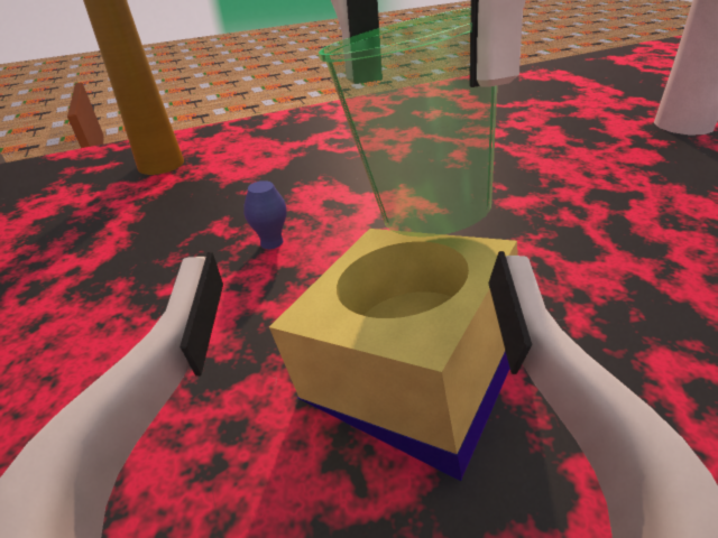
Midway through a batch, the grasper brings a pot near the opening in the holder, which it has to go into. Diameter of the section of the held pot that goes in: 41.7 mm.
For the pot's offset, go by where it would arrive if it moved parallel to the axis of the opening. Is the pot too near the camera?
No

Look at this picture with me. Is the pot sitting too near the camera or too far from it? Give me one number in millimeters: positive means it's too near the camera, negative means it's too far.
-22 mm

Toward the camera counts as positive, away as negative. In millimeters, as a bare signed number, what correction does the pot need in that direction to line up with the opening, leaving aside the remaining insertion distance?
22

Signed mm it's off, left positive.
-18 mm

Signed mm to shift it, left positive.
18 mm
